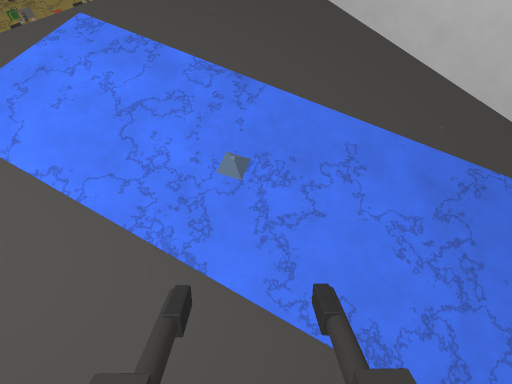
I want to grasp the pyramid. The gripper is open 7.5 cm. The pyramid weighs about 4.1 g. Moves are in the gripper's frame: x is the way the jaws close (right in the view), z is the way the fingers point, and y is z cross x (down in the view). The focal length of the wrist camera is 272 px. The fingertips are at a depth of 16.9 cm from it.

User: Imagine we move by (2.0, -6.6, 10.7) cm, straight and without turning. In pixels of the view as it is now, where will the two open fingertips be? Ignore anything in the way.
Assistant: (232, 157) and (313, 156)

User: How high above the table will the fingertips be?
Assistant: 3.8 cm

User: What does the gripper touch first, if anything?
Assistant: Nothing
